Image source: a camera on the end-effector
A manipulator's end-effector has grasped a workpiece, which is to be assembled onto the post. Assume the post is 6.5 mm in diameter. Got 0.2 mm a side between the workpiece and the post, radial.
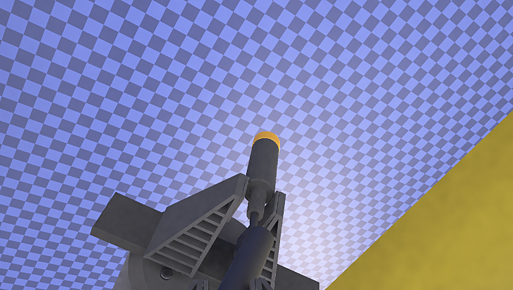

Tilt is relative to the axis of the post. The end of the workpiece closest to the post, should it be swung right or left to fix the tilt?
It should be swung left.
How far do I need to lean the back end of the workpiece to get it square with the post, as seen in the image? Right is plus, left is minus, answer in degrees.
12°
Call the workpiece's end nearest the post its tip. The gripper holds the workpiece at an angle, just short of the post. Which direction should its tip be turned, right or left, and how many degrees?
Left, 12 degrees
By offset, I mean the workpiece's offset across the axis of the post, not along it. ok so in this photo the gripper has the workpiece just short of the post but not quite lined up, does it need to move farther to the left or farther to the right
farther to the left
